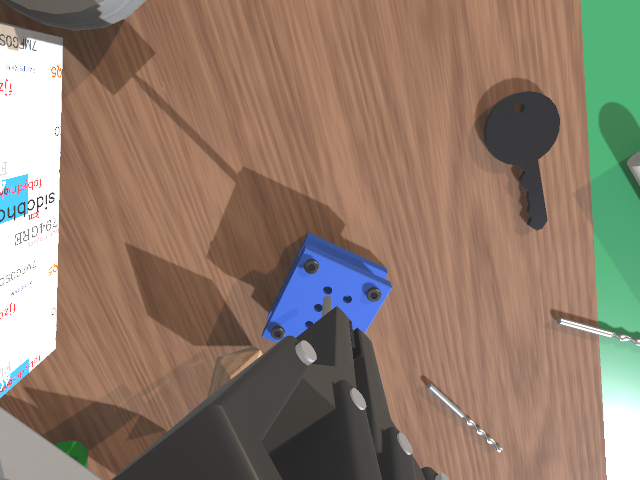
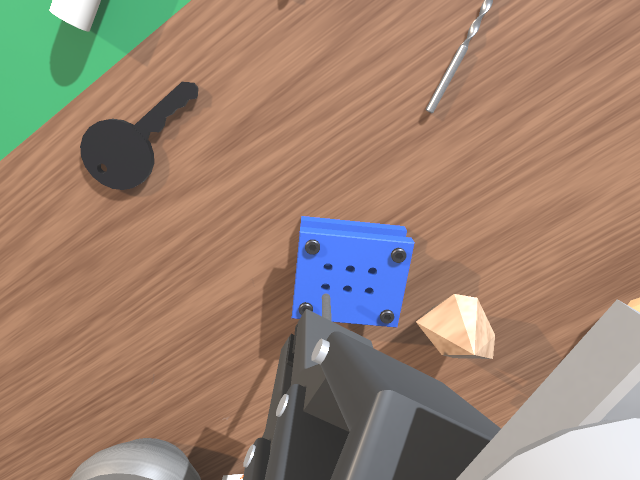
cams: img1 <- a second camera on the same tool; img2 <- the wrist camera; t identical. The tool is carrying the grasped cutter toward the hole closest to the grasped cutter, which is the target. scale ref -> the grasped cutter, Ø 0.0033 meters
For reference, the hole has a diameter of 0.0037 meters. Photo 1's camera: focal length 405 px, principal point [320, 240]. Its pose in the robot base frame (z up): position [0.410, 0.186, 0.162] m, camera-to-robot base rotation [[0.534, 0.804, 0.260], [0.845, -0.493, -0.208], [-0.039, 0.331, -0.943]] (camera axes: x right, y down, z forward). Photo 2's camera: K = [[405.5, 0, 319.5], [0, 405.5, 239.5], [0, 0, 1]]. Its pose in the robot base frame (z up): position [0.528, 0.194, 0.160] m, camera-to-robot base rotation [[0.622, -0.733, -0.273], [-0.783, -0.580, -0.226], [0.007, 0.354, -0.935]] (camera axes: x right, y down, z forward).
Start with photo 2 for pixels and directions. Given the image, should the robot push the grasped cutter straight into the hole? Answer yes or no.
Yes. It's lined up and straight, so slide it straight in.

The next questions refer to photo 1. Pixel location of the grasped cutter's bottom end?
[327, 299]

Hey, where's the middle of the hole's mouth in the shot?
[327, 290]

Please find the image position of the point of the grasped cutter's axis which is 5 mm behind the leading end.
[326, 305]

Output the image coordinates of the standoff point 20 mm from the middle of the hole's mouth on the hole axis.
[326, 315]

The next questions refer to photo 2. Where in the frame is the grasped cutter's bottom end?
[325, 296]

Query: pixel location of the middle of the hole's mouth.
[325, 287]

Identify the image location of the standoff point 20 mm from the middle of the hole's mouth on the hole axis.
[326, 313]

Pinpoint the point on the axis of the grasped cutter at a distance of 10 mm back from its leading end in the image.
[326, 310]

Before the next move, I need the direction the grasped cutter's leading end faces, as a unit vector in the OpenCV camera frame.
[-0.01, -0.35, 0.94]

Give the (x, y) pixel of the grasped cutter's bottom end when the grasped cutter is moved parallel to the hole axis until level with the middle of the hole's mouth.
[325, 287]

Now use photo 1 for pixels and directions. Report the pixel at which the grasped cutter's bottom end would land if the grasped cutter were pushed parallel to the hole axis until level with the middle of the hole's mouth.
[327, 290]
